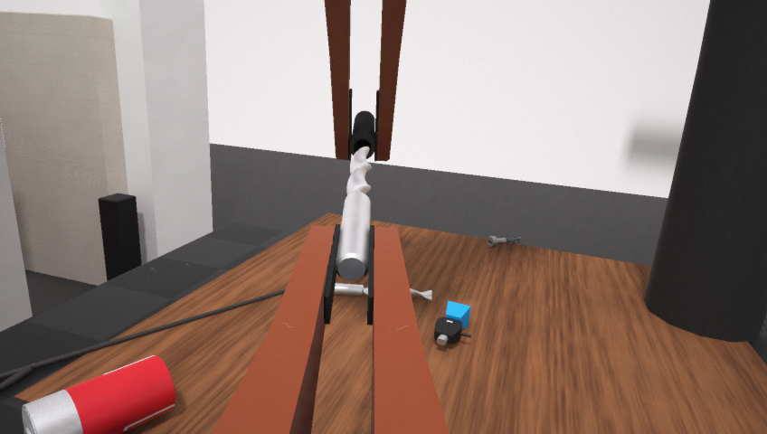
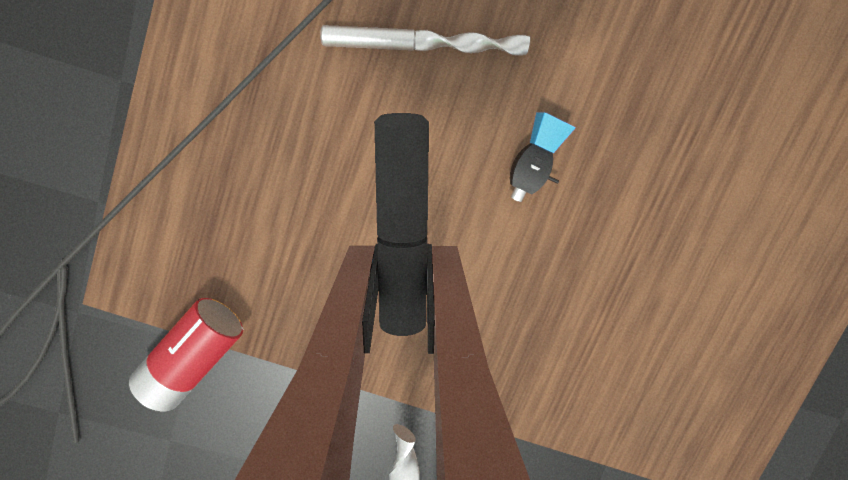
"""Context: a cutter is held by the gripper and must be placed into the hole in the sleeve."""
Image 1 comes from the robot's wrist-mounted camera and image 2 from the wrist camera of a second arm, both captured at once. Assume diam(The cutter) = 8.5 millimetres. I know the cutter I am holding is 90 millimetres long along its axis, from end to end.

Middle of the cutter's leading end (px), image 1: (361, 154)
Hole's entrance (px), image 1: (362, 148)
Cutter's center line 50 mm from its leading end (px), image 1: (357, 203)
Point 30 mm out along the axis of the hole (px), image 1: (360, 169)
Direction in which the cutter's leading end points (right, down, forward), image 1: [-0.01, -0.44, 0.90]
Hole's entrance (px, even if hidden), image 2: (402, 323)
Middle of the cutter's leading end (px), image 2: (404, 433)
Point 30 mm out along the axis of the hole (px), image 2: (403, 416)
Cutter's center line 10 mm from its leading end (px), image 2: (404, 462)
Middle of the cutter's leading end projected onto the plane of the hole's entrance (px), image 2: (403, 338)
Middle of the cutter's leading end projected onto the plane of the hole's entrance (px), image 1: (363, 134)
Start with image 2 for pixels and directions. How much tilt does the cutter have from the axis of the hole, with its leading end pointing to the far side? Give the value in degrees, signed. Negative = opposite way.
0
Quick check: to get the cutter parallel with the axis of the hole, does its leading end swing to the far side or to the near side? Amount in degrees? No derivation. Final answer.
0°
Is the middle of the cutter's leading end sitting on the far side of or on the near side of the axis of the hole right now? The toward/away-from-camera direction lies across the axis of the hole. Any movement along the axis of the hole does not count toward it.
Near side
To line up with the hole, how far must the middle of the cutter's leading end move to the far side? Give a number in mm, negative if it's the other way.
6.9
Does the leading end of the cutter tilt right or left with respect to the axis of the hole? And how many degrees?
0°
